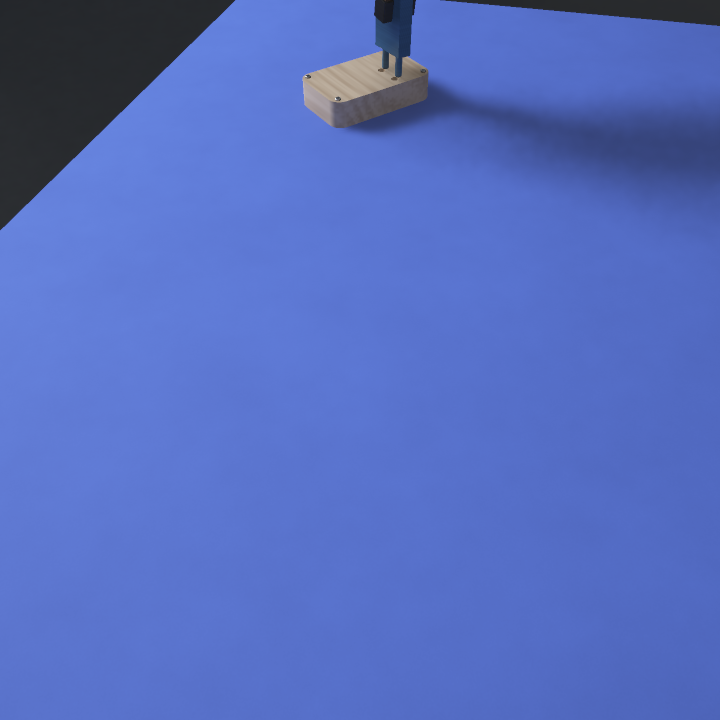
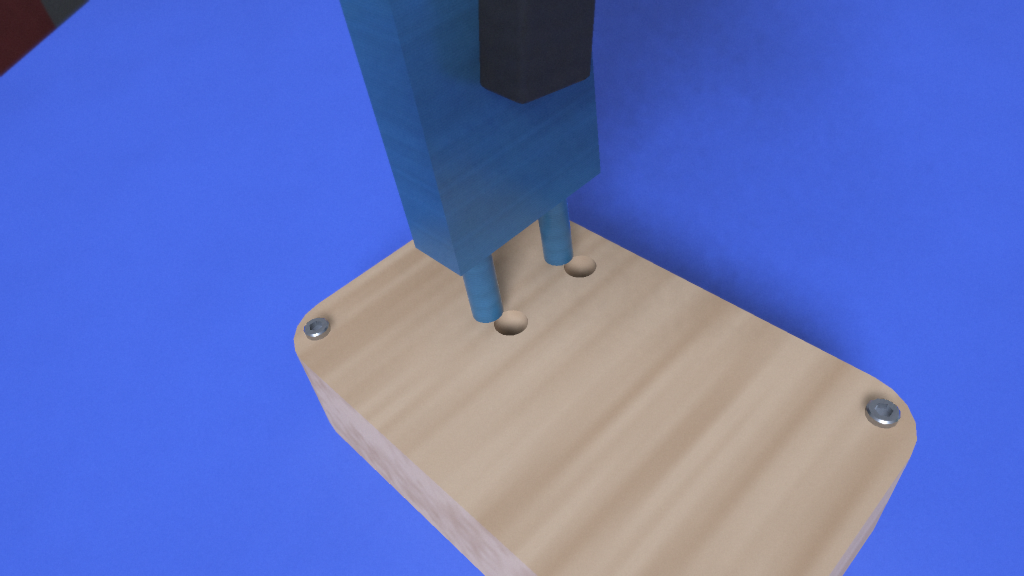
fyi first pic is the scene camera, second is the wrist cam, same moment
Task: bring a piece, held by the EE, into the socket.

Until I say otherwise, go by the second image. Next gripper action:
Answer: Swing the piece's upper end 2° right, pivoting on its bottom. Shift the piece 4 mm right and 2 mm closer to the camera. Then slide it straight in.

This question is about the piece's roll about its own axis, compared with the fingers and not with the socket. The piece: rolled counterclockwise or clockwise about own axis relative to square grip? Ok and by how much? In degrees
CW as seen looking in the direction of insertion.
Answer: 0°
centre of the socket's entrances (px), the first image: [388, 74]
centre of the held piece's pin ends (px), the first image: [391, 72]
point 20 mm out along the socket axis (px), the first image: [388, 47]
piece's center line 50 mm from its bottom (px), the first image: [394, 1]
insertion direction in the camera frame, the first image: [0.02, 0.69, 0.73]
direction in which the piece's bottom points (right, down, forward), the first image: [0.00, 0.71, 0.70]
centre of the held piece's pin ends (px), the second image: [524, 285]
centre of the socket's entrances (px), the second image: [546, 293]
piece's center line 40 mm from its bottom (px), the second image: [485, 66]
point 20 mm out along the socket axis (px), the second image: [537, 198]
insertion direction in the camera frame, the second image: [0.11, 0.71, 0.69]
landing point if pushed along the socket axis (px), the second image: [525, 286]
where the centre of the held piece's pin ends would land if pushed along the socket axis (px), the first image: [391, 72]

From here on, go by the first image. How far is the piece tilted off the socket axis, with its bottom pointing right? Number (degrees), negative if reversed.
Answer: -1
